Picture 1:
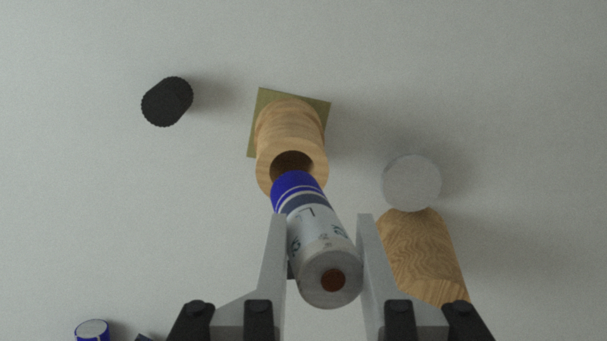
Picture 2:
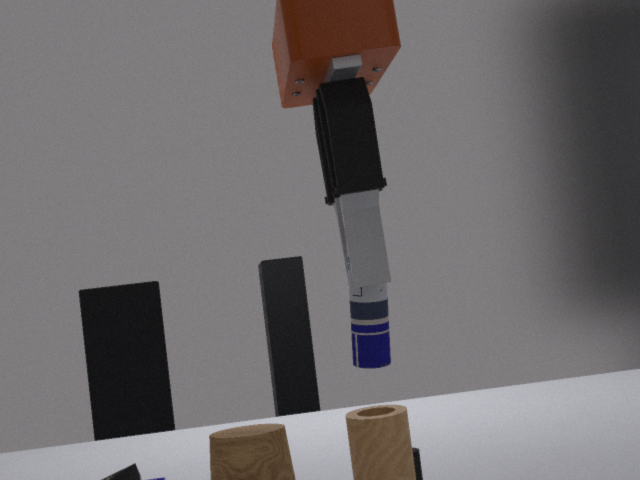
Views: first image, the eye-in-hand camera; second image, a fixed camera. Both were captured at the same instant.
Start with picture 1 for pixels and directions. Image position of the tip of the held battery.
[294, 193]
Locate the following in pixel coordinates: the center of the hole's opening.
[292, 171]
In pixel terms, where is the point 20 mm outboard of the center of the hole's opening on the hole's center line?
[294, 189]
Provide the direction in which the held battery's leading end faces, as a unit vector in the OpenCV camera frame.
[-0.17, -0.32, 0.93]
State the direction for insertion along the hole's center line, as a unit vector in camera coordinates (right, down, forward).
[-0.06, -0.38, 0.92]
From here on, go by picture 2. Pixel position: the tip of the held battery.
[371, 363]
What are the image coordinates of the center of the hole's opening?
[376, 411]
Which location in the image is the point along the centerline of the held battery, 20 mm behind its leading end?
[370, 328]
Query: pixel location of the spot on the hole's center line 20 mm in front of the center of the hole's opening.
[371, 375]
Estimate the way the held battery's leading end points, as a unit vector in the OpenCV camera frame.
[0.06, 0.99, 0.13]
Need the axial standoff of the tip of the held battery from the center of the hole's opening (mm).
26.6
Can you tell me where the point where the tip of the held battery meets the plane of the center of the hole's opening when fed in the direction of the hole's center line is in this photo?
[378, 411]
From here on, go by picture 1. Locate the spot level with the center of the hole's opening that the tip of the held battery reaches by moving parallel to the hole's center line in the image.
[292, 169]
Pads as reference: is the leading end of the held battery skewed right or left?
left
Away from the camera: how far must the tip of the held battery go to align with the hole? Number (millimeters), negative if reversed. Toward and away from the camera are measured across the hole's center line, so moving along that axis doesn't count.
+1.1
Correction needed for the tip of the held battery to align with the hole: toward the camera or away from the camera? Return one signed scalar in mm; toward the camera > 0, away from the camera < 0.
-1.1
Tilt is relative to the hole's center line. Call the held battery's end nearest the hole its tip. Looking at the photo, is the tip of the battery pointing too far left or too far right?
It's pointing too far left.
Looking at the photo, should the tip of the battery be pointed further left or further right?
It should be pointed further right.
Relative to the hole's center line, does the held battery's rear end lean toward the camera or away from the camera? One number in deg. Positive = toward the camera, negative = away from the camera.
+3.0
